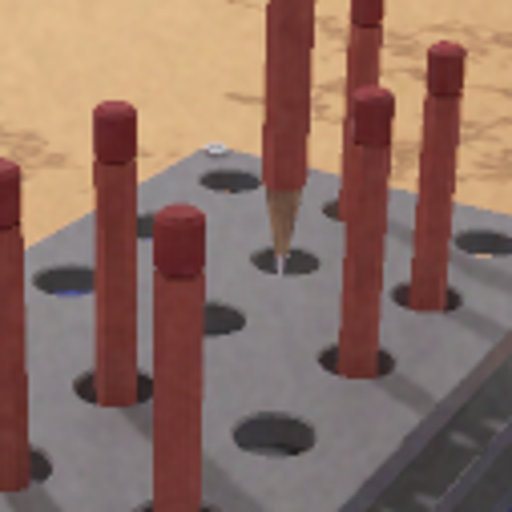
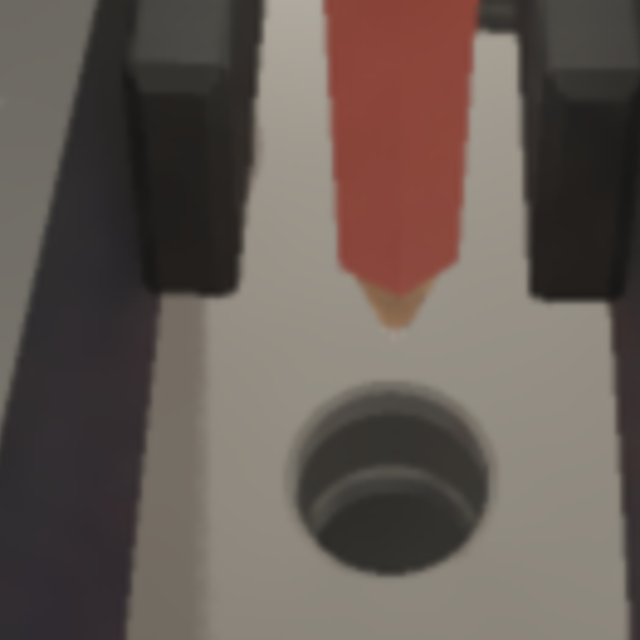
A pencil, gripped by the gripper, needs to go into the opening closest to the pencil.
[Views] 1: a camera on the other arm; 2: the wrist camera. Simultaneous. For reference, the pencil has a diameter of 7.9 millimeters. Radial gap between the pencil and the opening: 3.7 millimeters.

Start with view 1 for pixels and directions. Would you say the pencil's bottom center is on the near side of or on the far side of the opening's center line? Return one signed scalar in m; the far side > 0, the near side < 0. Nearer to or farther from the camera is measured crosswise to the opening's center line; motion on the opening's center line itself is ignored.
0.0010
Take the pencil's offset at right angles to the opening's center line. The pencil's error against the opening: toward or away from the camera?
Away
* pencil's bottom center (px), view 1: (280, 276)
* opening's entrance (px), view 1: (275, 433)
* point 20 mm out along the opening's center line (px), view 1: (279, 336)
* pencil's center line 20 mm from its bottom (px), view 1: (284, 170)
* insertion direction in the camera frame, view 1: [-0.06, 0.90, 0.42]
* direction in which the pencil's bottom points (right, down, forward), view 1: [-0.06, 0.90, 0.42]
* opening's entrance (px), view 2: (391, 480)
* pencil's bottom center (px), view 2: (396, 335)
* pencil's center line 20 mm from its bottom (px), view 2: (396, 217)
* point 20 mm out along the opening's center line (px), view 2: (391, 403)
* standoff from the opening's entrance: 0.0314 m
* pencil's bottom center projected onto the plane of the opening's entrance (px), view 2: (395, 468)
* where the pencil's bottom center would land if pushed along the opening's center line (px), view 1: (274, 430)
